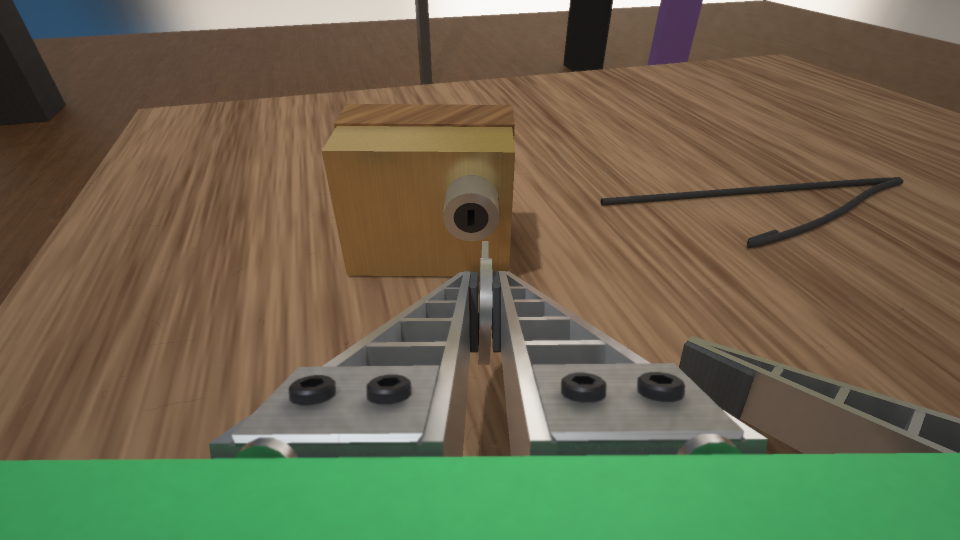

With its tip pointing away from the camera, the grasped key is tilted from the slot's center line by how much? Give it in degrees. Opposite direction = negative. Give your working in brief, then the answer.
If it were straight, the grasped key would be seen about 35° from end-on
It's seen about 33° from end-on
Its tail end leans 35 - 33 = 2° closer to the camera, so its tip points farther from the camera
So: 2
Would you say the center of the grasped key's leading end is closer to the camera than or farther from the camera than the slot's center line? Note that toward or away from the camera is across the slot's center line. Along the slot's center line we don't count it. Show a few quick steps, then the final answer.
Tip at (484,244), slot at (471,218)
Gap along the axis ≈ 14.4 mm
Pushed straight in, it lands at (484,220)
Its miss has a component of 2.2 px farther from the camera
Scale that way ≈ 2.47 px/mm
Offset = 2.2 / 2.47 = 0.9 mm
So: Farther
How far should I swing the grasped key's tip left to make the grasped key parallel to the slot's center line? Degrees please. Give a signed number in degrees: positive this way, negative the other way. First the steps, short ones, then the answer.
Tip at (484,244)
30 mm back along its center line: (484,303)
If it were straight, that would be at (485,306)
The difference has a component of 0.6 px left
At about 3.65 px/mm, that's 0.6 / 3.65 = 0.2 mm
Its tail end leans asin(0.2 / 30) = 0° that way
So: 0
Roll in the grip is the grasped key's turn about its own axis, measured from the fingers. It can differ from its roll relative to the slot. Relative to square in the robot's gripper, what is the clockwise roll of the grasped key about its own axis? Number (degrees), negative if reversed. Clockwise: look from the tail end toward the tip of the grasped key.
2
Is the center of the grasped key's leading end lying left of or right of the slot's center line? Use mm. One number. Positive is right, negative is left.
4.7
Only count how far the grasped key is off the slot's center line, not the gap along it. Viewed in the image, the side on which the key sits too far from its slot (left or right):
Right
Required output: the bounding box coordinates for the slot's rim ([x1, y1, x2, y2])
[467, 209, 474, 226]
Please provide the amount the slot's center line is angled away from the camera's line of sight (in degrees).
32
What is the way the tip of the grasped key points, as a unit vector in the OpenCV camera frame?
[0.01, -0.58, 0.81]
